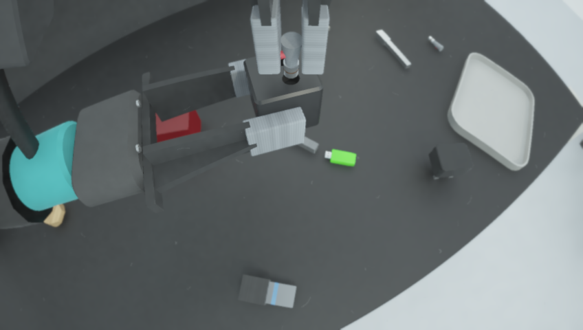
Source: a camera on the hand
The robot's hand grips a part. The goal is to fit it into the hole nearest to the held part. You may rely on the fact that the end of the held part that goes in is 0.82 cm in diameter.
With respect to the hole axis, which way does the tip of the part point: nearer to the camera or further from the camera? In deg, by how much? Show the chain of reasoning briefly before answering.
If it were straight, the part would be seen about 44° from end-on
It's seen about 32° from end-on
Its rear end leans 44 - 32 = 12° nearer to the camera, so its tip points further from the camera
Answer: Further, 12°

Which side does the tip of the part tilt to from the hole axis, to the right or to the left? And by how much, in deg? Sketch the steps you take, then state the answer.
Tip at (290, 72)
20 mm back along its center line: (291, 51)
If it were straight, that would be at (290, 45)
The difference has a component of 1.1 px to the right
At about 2.01 px/mm, that's 1.1 / 2.01 = 0.5 mm
Its rear end leans asin(0.5 / 20) = 1° that way, so its tip points to the left
Answer: Left, 1°

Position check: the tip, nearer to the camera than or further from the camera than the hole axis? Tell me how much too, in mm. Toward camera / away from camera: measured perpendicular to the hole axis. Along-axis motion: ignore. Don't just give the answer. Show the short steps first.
Tip at (290, 72), hole at (290, 78)
Gap along the axis ≈ 1.0 mm
Pushed straight in, it lands at (290, 73)
Its miss has a component of 4.6 px further from the camera
Scale that way ≈ 1.3 px/mm
Offset = 4.6 / 1.3 = 3.5 mm
Answer: Further, 3.5 mm

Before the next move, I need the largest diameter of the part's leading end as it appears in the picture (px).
14 px

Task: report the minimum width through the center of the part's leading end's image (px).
12 px

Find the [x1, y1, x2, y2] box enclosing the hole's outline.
[282, 72, 299, 84]

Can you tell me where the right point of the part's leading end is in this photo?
(297, 72)

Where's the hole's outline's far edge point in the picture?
(290, 72)

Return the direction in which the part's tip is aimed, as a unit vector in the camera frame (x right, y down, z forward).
[-0.02, 0.22, 0.97]

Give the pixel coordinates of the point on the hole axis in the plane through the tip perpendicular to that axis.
(290, 77)
